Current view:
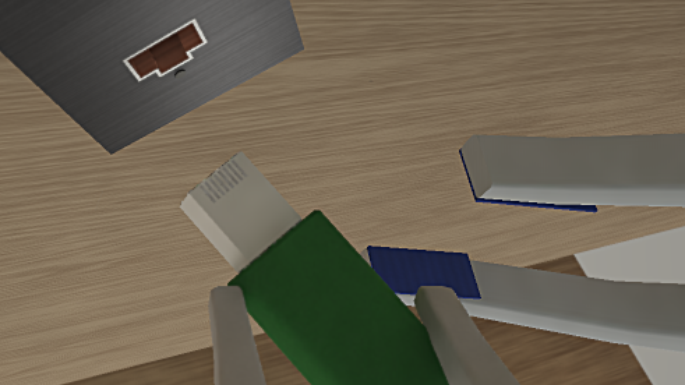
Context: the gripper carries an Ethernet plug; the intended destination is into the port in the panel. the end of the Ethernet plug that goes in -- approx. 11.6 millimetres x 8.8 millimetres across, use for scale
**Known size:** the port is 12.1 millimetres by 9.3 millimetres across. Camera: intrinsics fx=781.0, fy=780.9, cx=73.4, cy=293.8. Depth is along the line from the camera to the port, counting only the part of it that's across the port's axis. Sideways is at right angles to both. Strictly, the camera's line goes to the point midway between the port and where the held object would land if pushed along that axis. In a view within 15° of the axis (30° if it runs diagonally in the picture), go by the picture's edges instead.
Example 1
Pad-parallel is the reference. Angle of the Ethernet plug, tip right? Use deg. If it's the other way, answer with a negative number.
-40
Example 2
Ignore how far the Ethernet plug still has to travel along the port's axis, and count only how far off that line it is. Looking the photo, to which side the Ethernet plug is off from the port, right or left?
Left
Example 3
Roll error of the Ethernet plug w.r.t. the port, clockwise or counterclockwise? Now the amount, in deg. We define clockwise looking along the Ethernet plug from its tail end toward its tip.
26° clockwise
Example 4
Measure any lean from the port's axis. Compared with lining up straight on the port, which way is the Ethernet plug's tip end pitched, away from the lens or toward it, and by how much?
Toward the lens, 16°
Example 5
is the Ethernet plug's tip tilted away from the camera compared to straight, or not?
no
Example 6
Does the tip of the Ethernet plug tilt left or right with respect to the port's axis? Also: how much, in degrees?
17° left
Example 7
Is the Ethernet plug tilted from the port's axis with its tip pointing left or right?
Left
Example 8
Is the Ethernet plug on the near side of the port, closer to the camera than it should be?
No
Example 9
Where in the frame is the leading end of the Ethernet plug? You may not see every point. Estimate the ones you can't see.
[209, 178]
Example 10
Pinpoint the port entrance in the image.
[165, 51]
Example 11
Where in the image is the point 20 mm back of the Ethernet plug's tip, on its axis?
[290, 270]
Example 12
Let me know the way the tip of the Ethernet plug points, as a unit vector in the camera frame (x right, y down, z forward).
[-0.64, -0.76, 0.11]
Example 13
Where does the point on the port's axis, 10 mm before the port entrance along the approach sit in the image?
[187, 99]
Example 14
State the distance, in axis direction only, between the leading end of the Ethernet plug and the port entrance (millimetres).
22.6
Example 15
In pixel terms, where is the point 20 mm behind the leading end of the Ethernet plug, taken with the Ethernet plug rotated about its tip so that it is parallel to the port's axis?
[257, 286]
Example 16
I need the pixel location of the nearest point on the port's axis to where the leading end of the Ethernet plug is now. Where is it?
[217, 163]
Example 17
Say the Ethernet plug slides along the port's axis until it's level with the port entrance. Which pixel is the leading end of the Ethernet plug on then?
[159, 68]
